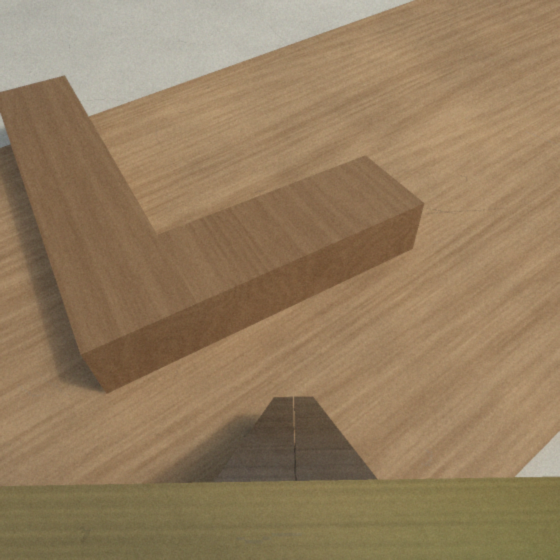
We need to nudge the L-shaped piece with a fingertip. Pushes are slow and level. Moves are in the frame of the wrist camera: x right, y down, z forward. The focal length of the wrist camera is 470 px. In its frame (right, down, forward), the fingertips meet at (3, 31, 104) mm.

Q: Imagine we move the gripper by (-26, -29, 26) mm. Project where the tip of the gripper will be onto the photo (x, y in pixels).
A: (198, 288)

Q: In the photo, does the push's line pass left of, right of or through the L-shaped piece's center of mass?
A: Through it

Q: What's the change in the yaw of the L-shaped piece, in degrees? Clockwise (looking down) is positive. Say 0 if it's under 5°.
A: 0

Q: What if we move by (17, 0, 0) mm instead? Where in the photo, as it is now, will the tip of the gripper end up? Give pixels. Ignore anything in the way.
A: (370, 422)
